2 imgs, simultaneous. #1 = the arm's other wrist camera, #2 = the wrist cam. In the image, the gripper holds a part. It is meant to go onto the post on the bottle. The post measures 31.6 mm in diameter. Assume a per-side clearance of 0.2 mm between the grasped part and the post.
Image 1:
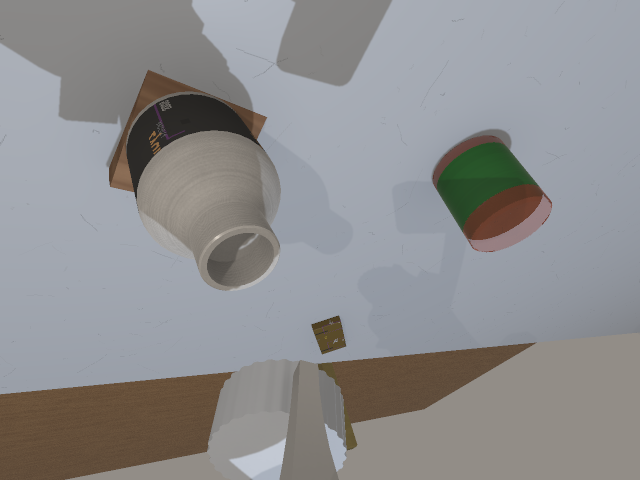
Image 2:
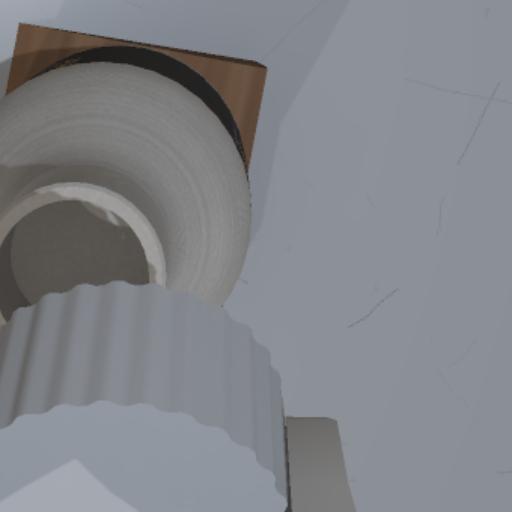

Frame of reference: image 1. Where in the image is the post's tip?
x=241, y=260

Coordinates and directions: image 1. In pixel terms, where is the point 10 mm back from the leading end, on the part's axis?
x=279, y=432

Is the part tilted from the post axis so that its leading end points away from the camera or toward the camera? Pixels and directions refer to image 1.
Away

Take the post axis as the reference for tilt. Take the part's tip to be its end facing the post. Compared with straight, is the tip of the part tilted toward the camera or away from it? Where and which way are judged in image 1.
The tip is tilted 14° away from the camera.

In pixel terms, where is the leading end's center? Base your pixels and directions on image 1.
x=281, y=402

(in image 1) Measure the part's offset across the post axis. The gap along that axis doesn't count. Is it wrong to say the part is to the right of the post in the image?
Yes

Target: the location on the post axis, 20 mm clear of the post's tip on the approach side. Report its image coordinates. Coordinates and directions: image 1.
x=258, y=297

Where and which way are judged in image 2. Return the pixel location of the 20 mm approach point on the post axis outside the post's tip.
x=53, y=316

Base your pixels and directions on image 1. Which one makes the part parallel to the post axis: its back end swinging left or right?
Right

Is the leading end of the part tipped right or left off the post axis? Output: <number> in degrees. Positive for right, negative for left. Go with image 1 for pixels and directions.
22

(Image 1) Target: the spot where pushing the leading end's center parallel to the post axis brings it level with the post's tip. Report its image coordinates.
x=234, y=287

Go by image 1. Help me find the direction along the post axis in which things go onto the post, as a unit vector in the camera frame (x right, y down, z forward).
[-0.42, -0.59, 0.69]

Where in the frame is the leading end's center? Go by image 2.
x=125, y=403

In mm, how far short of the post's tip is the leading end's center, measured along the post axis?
53 mm

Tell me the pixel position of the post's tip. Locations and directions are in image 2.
x=71, y=278

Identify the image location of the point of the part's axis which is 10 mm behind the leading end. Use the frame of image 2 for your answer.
x=118, y=475

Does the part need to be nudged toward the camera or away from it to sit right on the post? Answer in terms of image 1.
Toward it

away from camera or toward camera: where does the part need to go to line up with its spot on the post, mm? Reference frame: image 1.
toward camera, 12 mm

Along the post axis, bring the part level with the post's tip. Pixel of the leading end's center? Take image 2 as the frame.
x=151, y=276

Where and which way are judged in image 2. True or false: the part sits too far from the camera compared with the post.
False

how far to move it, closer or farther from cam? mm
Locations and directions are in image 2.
farther, 4 mm
